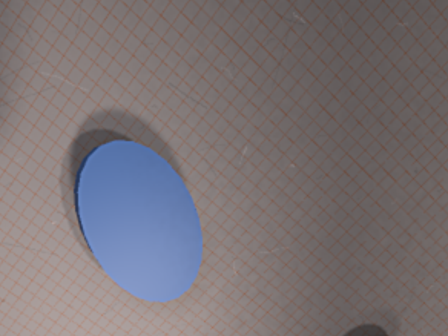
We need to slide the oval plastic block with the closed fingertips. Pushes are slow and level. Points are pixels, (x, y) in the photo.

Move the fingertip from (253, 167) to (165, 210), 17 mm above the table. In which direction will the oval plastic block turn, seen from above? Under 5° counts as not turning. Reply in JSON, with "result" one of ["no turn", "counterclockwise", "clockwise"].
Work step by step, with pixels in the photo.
In the photo, it goes mostly left.
The center of mass is at (136, 224).
The push's line passes through the center of mass.
Pushing left, through the center of mass, slides it with almost no turn.
Answer: {"result": "no turn"}
